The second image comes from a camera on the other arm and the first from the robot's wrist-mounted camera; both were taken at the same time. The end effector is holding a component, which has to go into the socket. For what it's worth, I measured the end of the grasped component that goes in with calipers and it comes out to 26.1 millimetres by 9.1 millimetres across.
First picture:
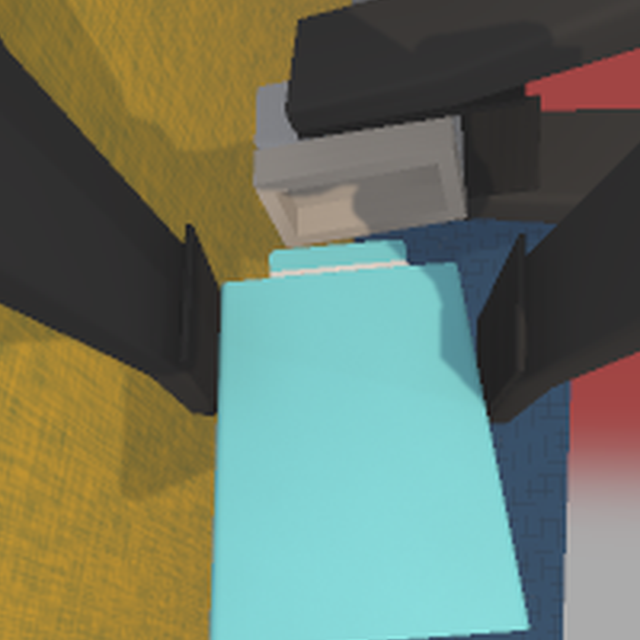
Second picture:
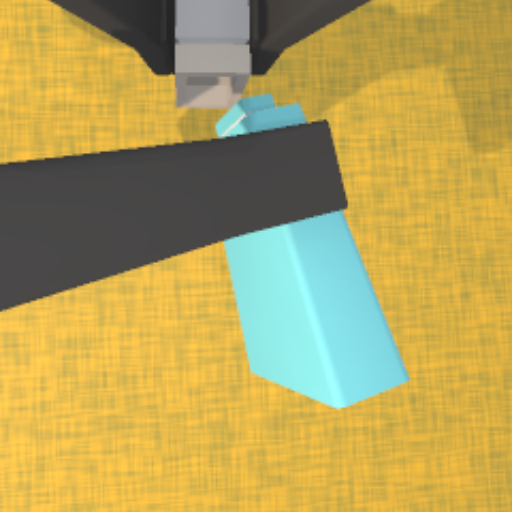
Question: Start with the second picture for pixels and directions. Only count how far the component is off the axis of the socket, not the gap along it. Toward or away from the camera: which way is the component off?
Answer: Away from the camera

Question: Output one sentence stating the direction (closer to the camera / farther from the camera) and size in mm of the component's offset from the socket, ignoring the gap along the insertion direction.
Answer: The component is 8.3 mm farther from the camera.

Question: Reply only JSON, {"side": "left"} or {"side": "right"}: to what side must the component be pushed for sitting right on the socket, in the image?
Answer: {"side": "left"}

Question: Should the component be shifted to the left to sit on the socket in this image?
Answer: Yes

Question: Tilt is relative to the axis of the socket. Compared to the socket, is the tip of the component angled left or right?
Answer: Left.

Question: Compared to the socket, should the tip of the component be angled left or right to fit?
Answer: Right.
